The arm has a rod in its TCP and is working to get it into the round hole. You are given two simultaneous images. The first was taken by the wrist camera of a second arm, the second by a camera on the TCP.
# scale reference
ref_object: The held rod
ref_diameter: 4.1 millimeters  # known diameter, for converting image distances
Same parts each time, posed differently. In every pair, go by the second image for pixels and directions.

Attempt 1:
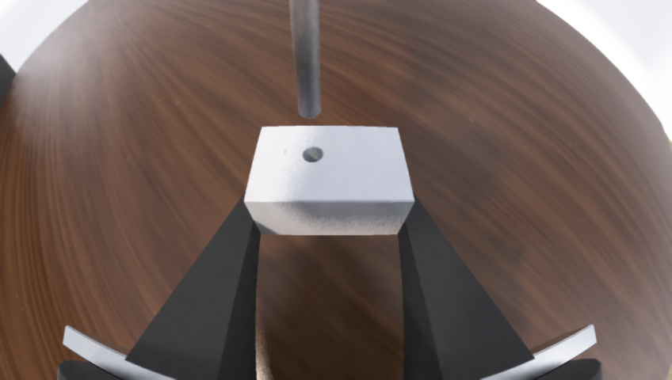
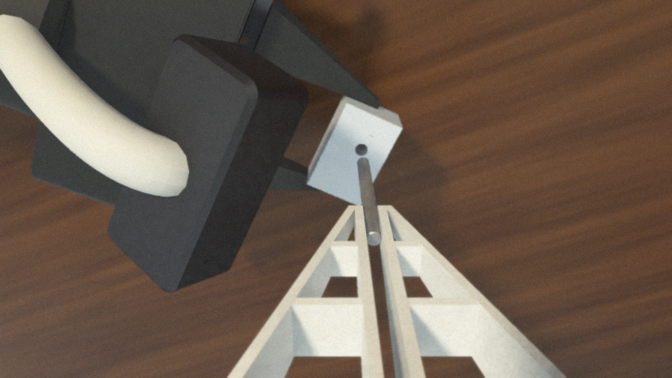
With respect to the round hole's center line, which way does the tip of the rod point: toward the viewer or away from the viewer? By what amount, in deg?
0°
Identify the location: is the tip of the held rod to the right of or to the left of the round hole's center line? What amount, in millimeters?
0 mm
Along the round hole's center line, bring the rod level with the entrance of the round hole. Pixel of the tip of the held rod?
[361, 149]

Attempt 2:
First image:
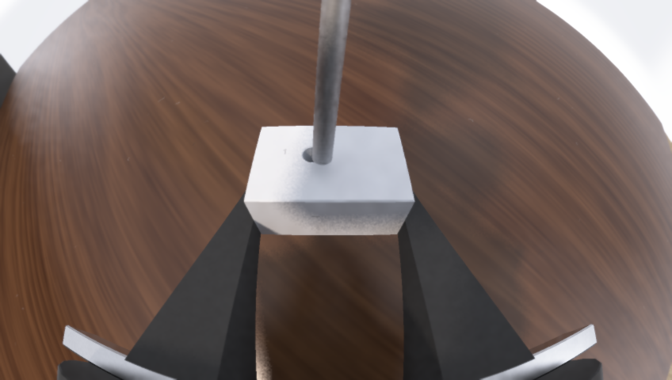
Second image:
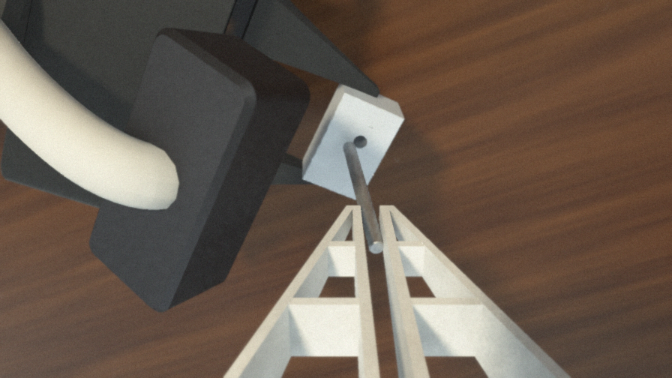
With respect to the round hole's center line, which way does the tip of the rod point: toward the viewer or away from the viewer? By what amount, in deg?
Toward, 8°
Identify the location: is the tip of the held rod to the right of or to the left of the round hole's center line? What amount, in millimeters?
Left, 4 mm
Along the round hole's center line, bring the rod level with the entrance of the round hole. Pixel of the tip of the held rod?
[348, 144]

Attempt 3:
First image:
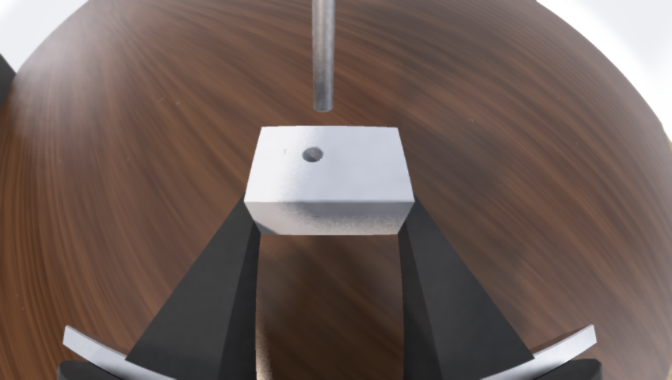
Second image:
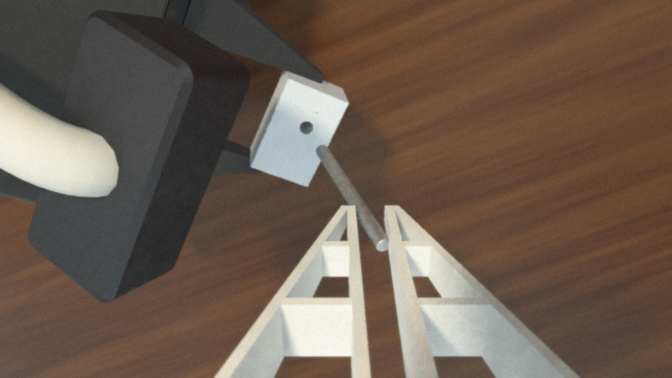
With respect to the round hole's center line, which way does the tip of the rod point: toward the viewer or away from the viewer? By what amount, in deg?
Toward, 8°
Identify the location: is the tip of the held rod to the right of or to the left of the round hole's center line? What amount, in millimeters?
Right, 3 mm
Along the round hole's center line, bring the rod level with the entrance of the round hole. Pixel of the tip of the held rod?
[318, 139]

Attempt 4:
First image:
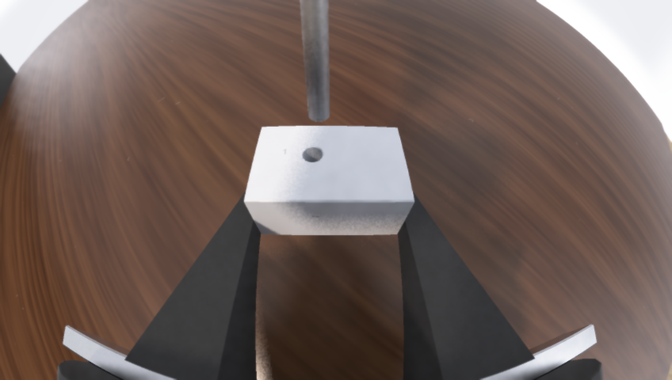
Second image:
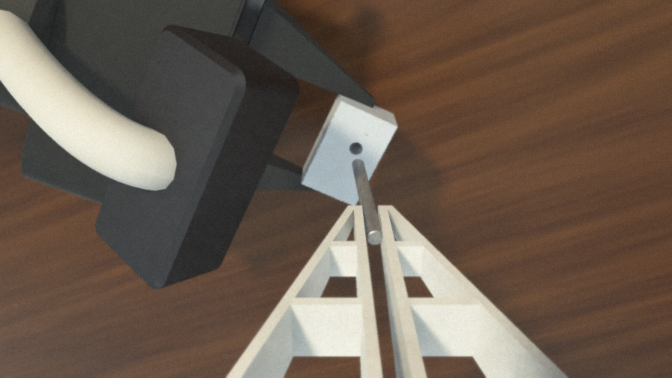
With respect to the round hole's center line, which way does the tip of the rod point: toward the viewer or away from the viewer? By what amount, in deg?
0°
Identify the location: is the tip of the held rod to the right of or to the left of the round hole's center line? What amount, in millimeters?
0 mm
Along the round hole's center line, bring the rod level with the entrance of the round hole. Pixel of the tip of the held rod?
[356, 154]
